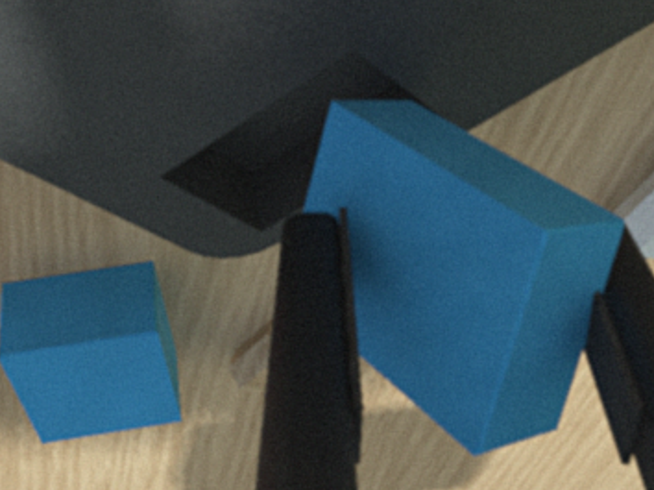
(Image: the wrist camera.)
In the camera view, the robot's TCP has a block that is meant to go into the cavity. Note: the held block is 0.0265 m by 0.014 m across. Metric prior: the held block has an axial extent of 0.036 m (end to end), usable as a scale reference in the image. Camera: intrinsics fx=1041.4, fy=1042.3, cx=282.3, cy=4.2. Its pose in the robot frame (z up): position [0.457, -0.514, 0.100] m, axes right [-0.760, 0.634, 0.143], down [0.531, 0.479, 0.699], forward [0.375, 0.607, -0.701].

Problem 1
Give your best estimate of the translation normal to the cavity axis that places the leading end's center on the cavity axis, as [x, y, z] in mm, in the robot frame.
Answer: [3.8, -2.4, 0.0]

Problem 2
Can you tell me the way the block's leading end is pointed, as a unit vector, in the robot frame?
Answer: [0.56, -0.05, -0.83]

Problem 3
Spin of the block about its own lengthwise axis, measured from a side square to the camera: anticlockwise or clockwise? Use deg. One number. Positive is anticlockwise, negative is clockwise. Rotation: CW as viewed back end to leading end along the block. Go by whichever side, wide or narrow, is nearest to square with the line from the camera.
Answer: 28

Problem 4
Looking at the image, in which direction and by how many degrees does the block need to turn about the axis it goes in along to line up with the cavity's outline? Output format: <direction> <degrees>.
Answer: clockwise 25

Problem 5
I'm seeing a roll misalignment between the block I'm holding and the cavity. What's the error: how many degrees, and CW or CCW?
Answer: 25° CCW

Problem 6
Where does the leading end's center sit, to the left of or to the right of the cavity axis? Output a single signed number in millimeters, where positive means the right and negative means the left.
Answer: 4.4

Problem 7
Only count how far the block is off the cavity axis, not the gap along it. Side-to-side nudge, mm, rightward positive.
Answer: -4.4 mm

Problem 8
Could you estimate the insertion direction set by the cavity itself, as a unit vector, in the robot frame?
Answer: [0.00, 0.00, -1.00]

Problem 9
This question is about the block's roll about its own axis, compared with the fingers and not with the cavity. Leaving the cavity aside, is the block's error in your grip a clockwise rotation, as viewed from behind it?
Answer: Yes

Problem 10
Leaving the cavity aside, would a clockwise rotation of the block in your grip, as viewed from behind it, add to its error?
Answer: Yes

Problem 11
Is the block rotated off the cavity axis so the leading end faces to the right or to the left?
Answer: left

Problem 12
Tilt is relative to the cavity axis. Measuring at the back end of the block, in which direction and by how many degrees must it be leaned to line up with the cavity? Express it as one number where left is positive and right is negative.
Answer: +31°

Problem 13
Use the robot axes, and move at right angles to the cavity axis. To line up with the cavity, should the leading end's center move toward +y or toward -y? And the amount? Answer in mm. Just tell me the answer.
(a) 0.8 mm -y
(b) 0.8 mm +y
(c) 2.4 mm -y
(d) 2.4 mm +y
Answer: c

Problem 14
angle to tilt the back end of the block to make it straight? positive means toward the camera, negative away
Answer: -17°

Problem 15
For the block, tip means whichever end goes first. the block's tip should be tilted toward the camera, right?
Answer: yes

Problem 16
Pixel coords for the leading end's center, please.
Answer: (345,192)

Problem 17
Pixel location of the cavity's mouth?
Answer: (303,149)

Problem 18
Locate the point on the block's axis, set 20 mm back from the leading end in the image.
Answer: (451,266)

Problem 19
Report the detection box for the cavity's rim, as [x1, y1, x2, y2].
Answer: [159, 49, 447, 232]

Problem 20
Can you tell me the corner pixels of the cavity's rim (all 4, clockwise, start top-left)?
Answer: (159,177), (353,49), (447,120), (261,232)

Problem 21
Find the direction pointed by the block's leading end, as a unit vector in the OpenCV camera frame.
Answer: [-0.58, -0.30, 0.76]

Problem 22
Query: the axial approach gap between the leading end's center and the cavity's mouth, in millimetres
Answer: 8.3

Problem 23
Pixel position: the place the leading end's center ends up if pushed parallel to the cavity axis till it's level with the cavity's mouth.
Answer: (334,142)
